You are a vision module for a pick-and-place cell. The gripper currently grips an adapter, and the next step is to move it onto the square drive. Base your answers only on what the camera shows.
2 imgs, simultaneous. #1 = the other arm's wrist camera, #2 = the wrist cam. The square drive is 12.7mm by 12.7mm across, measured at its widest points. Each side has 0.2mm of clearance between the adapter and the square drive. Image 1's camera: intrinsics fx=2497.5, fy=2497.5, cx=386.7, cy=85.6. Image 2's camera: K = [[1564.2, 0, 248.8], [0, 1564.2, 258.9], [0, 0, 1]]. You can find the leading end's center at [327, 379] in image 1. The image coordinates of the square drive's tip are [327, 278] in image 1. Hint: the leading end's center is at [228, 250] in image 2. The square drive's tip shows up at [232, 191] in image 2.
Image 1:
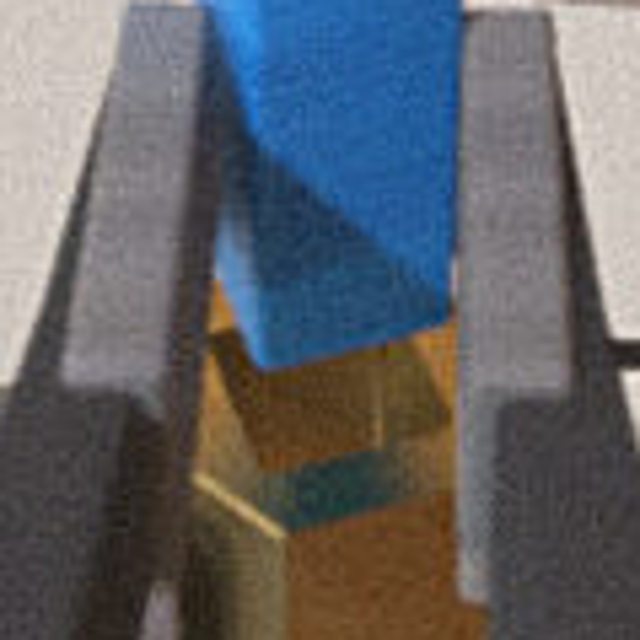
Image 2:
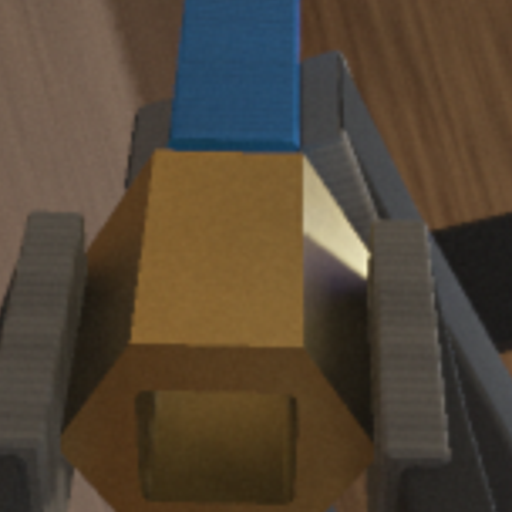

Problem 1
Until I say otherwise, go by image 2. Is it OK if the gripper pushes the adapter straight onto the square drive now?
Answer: Yes. It's lined up and straight, so guide it straight on.
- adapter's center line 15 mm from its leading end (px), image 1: [328, 528]
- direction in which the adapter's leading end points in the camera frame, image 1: [0.01, -0.76, -0.65]
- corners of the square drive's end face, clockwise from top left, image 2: [166, 137], [297, 140], [294, 243], [169, 240]
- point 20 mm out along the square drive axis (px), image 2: [224, 326]
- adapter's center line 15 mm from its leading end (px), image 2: [222, 358]
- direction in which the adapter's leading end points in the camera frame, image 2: [0.03, -0.63, 0.77]
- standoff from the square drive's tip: 9.2 mm
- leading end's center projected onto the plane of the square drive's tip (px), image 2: [232, 191]
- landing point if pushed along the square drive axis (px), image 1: [327, 278]
